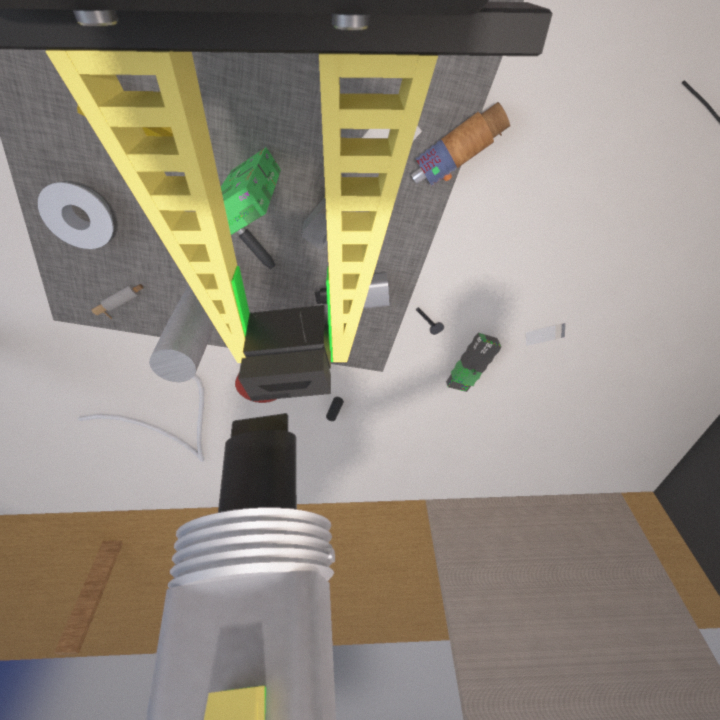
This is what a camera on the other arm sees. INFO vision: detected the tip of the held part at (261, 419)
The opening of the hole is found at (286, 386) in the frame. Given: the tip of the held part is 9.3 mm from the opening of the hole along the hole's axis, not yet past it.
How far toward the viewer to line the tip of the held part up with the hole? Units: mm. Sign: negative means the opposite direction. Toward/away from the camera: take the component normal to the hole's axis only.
1
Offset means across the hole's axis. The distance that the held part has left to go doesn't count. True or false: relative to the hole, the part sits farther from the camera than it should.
True
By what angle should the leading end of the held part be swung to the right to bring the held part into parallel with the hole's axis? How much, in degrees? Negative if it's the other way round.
3.3
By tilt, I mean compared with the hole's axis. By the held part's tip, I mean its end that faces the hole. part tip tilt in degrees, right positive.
-3.3
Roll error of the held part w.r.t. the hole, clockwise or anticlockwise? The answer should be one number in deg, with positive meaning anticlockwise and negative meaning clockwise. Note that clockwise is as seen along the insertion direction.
0.0
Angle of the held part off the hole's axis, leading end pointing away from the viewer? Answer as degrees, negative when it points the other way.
1.1
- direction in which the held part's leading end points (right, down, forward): [-0.10, -0.79, 0.60]
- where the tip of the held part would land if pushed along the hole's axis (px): (265, 387)
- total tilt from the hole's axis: 3.5°
